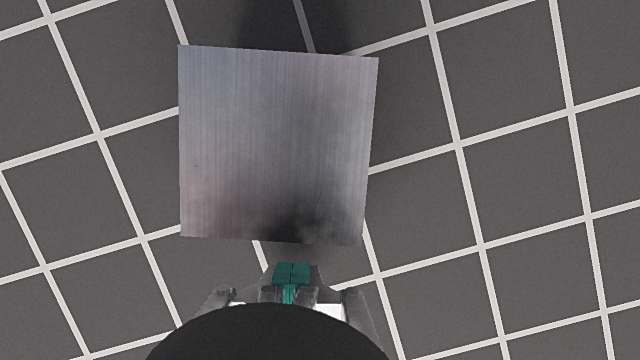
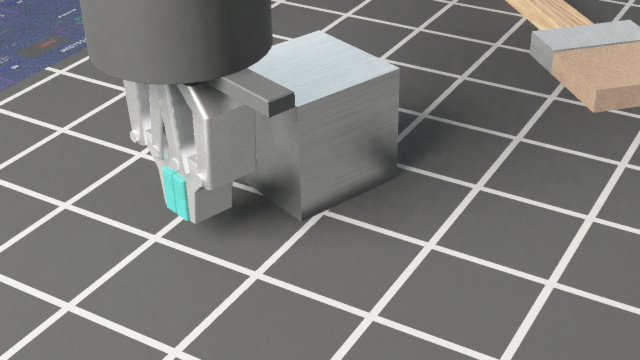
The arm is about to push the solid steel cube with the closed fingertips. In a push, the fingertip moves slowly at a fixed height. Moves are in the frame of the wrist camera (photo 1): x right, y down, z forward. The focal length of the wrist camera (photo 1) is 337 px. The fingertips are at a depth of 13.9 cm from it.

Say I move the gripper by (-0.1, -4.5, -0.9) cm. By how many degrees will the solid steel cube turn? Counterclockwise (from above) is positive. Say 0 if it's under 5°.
0

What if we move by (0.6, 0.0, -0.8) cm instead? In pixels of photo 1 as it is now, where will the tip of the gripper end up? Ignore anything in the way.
(307, 291)
